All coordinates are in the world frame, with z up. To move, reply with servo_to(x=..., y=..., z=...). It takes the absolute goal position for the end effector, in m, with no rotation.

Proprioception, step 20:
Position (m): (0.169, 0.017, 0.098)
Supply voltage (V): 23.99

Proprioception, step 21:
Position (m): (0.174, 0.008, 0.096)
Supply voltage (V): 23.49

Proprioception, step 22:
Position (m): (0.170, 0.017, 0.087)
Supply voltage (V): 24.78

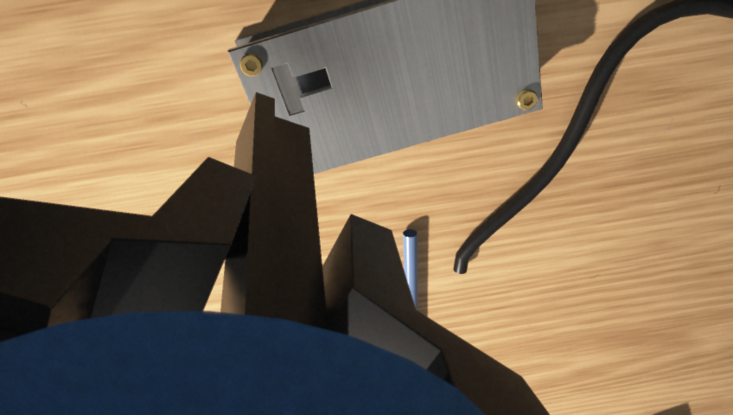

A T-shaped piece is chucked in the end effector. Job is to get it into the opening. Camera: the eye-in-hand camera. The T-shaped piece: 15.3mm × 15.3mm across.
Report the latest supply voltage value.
24.78 V
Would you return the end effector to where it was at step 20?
servo_to(x=0.169, y=0.017, z=0.098)
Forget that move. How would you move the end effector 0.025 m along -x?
servo_to(x=0.145, y=0.017, z=0.087)
